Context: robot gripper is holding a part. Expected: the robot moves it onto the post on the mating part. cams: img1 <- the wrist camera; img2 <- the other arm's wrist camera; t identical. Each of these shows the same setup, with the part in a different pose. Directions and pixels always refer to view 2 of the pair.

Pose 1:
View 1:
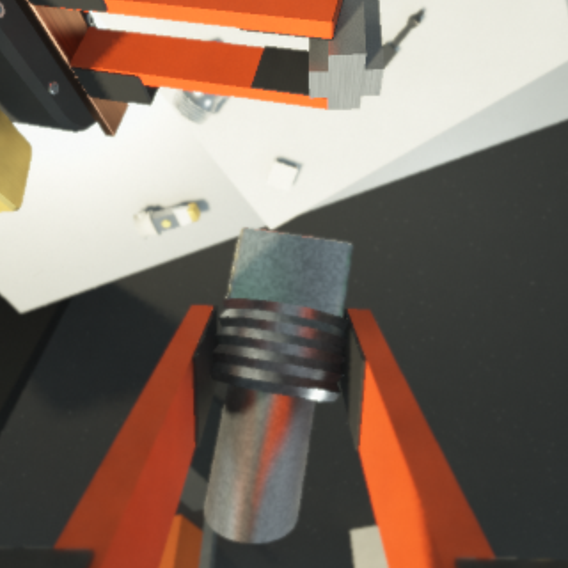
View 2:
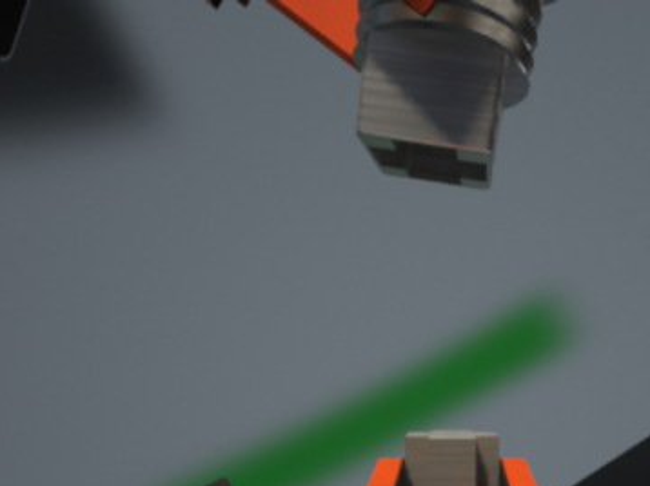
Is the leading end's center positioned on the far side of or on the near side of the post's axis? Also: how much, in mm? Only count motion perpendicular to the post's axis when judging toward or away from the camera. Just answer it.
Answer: 14 mm to the near side
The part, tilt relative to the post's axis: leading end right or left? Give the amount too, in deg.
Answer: 9° left
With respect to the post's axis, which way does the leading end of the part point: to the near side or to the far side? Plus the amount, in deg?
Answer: 9° to the far side
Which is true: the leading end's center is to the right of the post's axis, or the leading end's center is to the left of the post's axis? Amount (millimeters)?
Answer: 5 mm left
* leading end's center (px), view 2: [430, 165]
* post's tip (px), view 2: [451, 434]

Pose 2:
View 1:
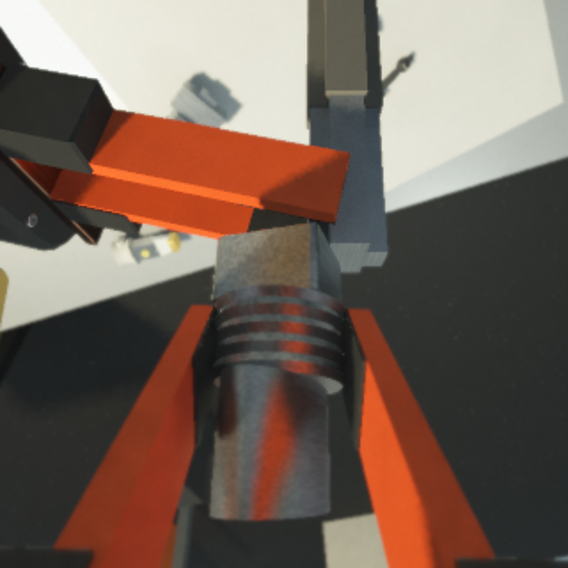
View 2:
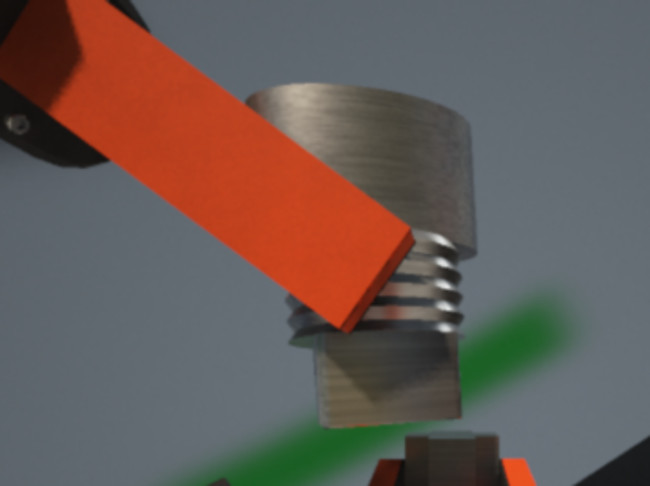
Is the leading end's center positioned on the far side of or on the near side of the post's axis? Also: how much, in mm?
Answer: 18 mm to the near side
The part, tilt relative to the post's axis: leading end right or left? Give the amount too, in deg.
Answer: 3° right
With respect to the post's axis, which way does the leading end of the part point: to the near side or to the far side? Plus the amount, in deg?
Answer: 1° to the near side
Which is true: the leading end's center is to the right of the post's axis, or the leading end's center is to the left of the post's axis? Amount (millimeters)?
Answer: 16 mm left
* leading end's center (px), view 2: [385, 421]
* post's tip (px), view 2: [451, 434]

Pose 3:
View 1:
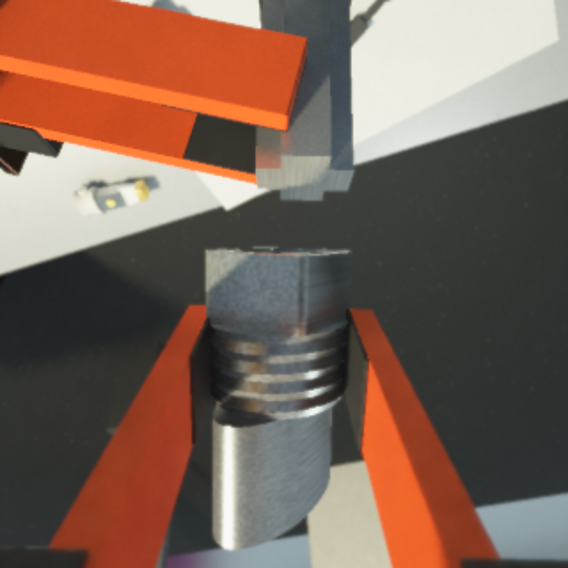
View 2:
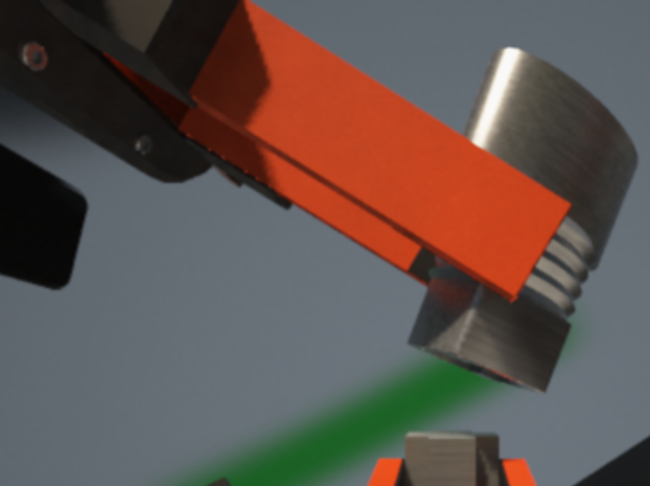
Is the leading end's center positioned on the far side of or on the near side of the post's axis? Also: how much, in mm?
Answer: 5 mm to the near side
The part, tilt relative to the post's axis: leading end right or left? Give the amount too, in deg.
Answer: 21° left
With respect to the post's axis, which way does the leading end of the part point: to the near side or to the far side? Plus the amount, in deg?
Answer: 1° to the near side
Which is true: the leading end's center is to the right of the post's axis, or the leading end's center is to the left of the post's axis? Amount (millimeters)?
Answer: 5 mm right
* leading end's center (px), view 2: [473, 368]
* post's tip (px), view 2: [451, 434]

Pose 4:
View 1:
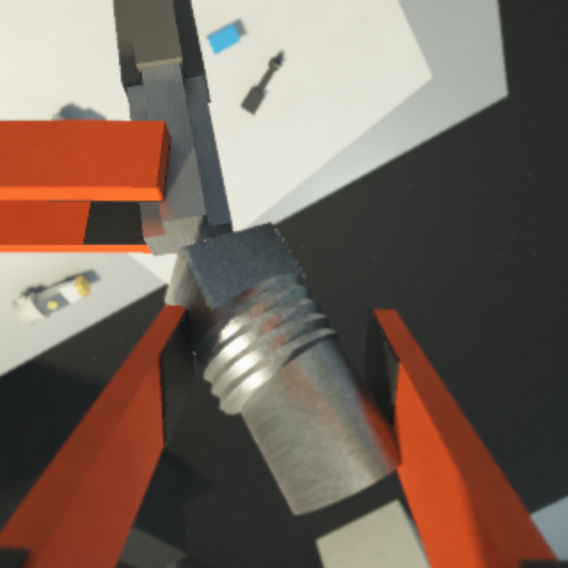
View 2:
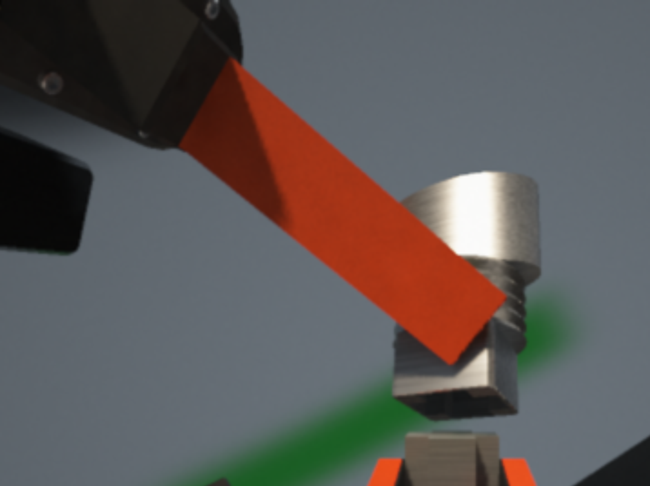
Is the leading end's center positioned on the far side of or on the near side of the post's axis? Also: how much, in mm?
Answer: 6 mm to the far side
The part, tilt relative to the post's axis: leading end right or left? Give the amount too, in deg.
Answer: 1° left
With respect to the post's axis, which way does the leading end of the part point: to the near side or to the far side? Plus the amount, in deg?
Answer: 18° to the near side
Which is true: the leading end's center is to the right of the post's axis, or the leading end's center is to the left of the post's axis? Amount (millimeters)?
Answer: 2 mm right
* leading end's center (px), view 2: [458, 406]
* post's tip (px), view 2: [451, 434]

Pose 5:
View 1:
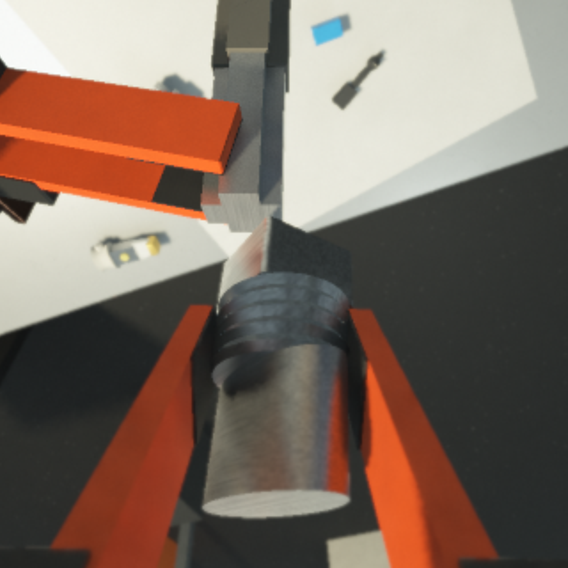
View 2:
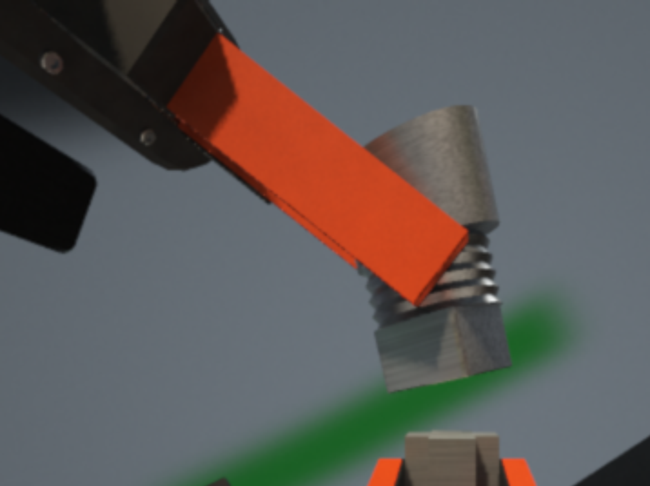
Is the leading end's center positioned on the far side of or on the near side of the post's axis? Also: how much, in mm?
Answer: 13 mm to the far side
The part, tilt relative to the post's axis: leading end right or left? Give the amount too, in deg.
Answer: 12° right
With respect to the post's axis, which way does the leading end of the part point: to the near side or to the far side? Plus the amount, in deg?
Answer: 2° to the far side
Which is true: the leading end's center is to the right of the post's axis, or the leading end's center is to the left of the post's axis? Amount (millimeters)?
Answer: 0 mm
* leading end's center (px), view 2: [451, 379]
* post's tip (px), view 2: [451, 434]
